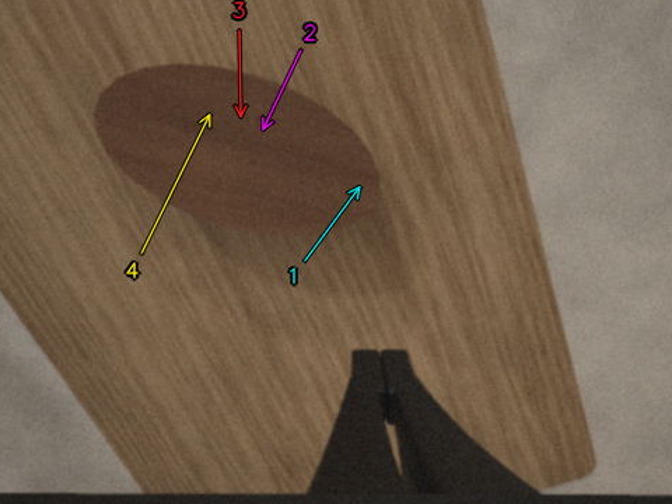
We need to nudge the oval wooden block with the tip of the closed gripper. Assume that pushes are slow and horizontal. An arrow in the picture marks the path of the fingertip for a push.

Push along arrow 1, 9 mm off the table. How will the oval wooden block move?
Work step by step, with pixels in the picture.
The push goes from (304, 261) to (359, 187).
In the picture, it goes mostly up.
The center of mass is at (248, 155). Projected to the push's height, it's at (252, 154).
The push's line passes right of the center of mass.
Pushing up, right of the center of mass, turns it counterclockwise.
Answer: It slides, and turns counterclockwise by about 20° (seen from above).
